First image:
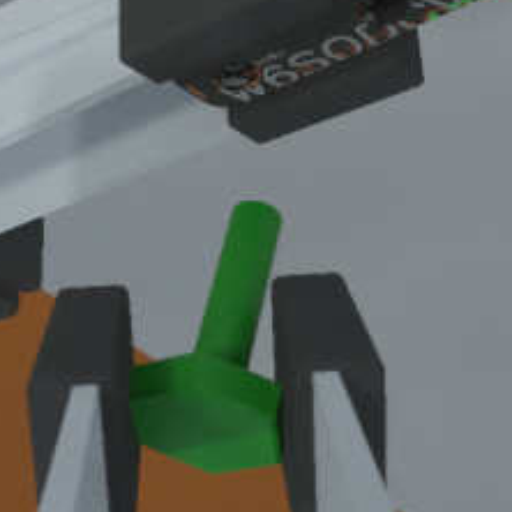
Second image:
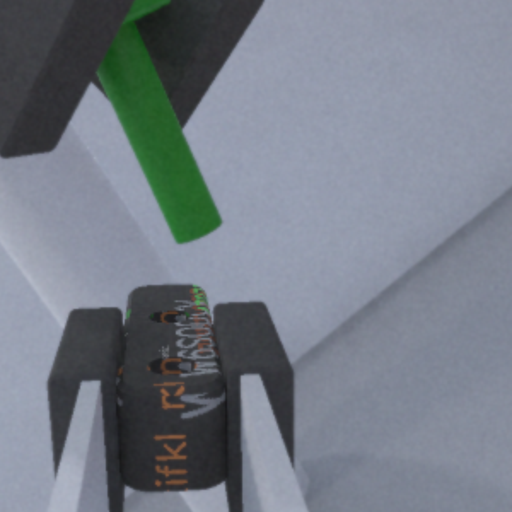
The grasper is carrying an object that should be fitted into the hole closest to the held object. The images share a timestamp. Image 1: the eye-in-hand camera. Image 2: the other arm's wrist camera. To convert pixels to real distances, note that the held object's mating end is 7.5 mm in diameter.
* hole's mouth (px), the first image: [238, 76]
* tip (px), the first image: [256, 217]
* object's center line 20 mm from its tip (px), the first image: [228, 328]
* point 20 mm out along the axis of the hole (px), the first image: [248, 196]
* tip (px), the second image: [199, 231]
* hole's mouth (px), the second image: [172, 365]
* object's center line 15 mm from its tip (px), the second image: [156, 137]
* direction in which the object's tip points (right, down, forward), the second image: [0.42, 0.87, 0.25]
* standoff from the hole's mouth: 21.1 mm
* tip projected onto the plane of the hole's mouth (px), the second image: [203, 368]
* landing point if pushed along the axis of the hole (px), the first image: [246, 92]
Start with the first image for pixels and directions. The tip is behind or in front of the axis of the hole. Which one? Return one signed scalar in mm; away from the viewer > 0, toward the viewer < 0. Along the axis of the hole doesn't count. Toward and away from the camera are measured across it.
+4.9
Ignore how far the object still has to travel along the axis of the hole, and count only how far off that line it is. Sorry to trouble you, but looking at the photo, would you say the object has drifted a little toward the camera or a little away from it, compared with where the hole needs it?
away
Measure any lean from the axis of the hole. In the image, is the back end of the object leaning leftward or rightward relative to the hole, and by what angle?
Leftward, 15°
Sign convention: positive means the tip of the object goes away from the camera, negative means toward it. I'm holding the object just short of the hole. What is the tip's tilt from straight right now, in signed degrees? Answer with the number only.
17
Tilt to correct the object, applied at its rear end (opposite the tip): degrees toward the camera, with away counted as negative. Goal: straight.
-17°
